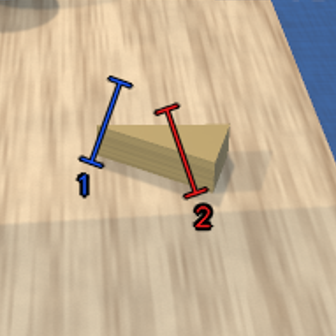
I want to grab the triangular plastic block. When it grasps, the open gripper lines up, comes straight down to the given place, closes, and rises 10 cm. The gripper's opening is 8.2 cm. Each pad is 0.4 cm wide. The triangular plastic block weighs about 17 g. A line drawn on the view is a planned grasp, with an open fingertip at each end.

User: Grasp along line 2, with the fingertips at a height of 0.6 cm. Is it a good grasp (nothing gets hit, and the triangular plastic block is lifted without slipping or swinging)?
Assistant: Yes
